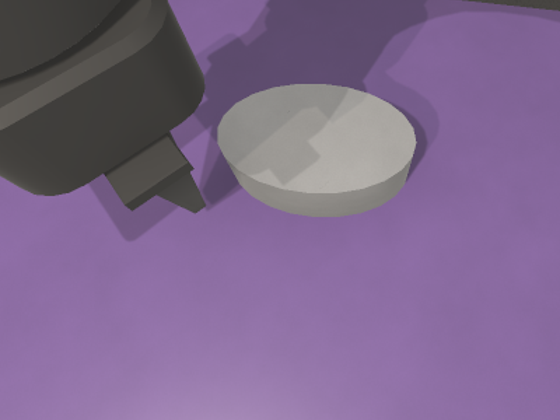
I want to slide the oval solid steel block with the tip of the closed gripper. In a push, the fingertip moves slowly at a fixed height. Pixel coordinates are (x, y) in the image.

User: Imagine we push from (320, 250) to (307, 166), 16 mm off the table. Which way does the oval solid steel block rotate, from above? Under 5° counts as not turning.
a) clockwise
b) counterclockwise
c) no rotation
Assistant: a

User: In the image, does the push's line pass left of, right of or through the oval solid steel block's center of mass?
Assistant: Left of it

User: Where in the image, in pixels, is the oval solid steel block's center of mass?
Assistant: (318, 151)
